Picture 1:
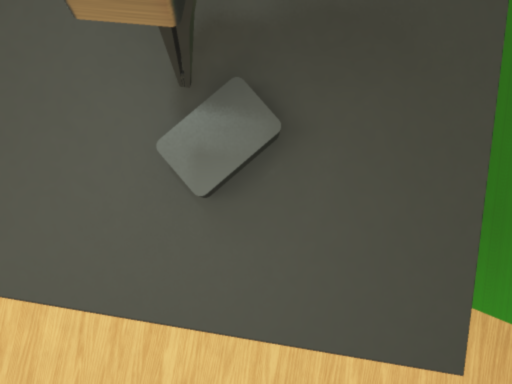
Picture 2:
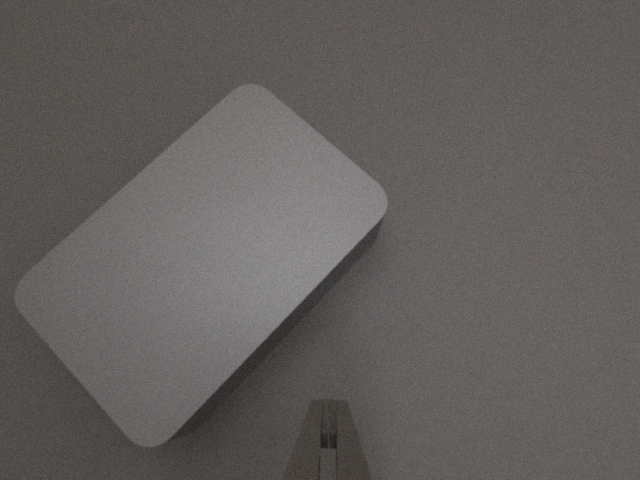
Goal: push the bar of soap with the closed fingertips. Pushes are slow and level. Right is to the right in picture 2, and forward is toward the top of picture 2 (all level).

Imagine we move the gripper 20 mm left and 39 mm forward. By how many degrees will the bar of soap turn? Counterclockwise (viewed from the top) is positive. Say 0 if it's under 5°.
14

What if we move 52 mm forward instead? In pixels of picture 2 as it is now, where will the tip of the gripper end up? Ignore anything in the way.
[328, 209]

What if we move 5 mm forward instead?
[329, 385]

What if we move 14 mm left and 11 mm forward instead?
[274, 359]
